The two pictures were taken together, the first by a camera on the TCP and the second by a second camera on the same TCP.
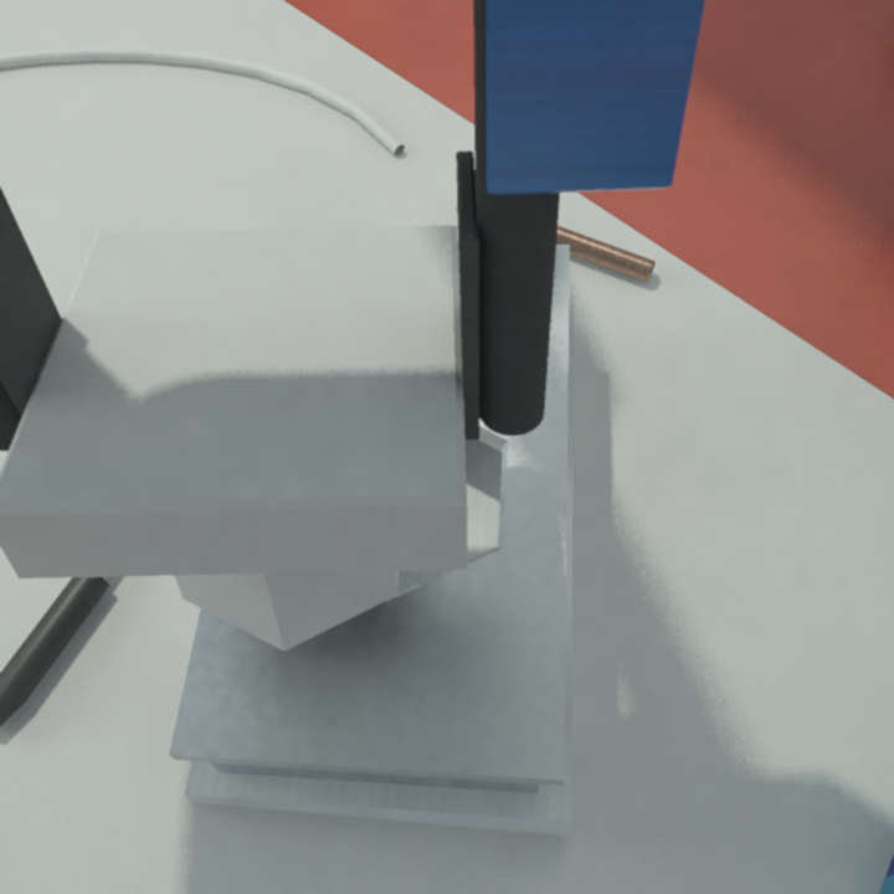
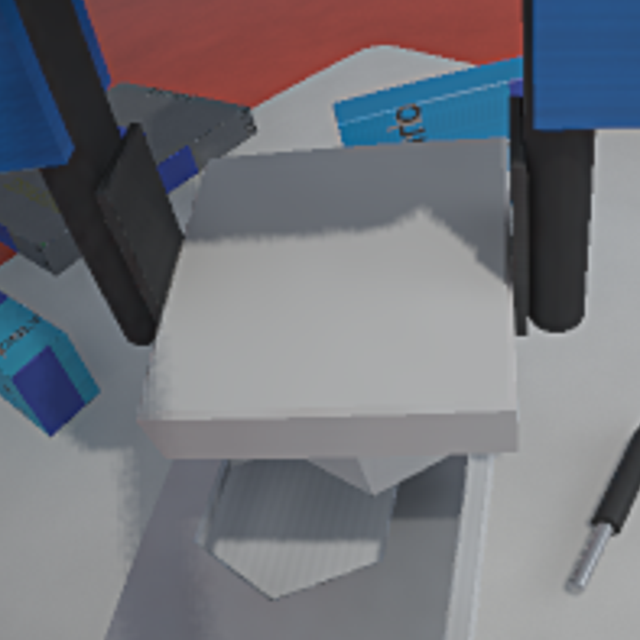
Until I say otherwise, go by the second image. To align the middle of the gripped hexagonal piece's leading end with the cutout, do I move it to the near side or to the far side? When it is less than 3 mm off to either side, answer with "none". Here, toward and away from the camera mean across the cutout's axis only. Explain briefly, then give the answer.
The second image: leading end at (379, 407), cutout at (297, 504)
The first image: leading end at (296, 549), cutout at (400, 488)
Let g be the gap along the axis, d the offset away from the second image's camera, and s the offset to the right in the second image
s ≈ 21.8 mm
In the second image it looks 13.7 mm out along the axis: 0.62 g + 0.78 d - 0.08 s = 13.7
In the first image it looks -7.6 mm out along the axis: 0.49 g - 0.86 d - 0.14 s = -7.6
Solving: g = 10.6 mm, d = 11.3 mm
Final answer: Near side

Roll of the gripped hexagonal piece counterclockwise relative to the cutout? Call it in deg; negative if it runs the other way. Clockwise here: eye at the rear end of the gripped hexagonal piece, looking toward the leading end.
5

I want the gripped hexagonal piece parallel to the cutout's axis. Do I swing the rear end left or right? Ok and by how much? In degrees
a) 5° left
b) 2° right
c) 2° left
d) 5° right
d

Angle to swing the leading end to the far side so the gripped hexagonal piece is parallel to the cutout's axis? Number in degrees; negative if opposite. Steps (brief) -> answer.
If it were straight, the gripped hexagonal piece would be seen about 43° from end-on
It's seen about 32° from end-on
Its rear end leans 43 - 32 = 11° to the near side, so its leading end points to the far side
Final answer: -11
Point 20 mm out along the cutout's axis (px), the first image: (391, 432)
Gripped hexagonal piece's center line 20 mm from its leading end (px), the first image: (280, 474)
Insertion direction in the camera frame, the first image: [0.04, 0.52, 0.85]
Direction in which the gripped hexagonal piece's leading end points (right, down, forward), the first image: [0.02, 0.68, 0.73]
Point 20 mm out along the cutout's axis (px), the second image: (276, 443)
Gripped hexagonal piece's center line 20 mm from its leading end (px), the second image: (362, 353)
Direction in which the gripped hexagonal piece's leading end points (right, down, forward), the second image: [0.05, 0.57, 0.82]
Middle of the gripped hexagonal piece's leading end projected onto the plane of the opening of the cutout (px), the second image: (385, 439)
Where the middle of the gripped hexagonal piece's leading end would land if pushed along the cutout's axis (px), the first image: (306, 574)

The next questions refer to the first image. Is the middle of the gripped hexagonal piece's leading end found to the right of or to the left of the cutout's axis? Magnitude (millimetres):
21.2 mm left

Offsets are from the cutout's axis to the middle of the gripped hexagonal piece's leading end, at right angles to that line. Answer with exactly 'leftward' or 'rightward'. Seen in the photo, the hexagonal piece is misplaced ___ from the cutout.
leftward
